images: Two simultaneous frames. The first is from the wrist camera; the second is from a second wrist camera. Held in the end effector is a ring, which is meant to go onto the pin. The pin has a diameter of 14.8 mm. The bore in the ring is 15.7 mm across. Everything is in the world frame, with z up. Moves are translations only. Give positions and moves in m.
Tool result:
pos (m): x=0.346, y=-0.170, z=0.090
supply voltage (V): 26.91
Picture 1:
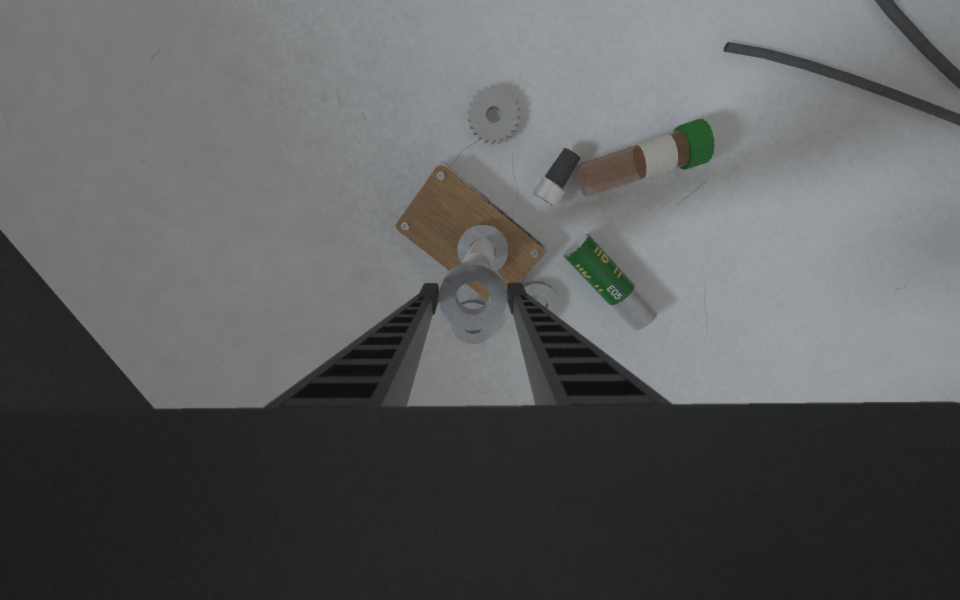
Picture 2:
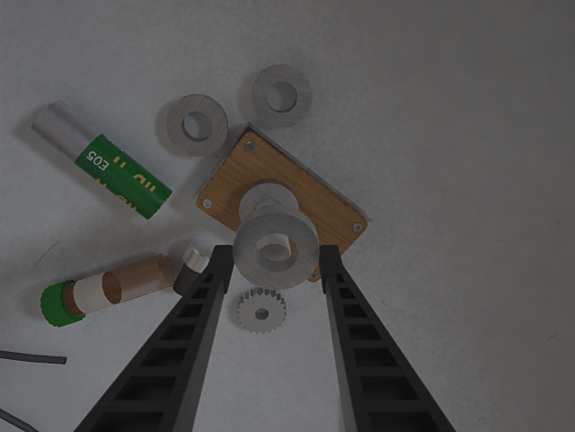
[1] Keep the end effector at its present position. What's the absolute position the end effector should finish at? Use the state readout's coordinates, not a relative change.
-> x=0.346, y=-0.170, z=0.090
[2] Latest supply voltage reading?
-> 26.91 V
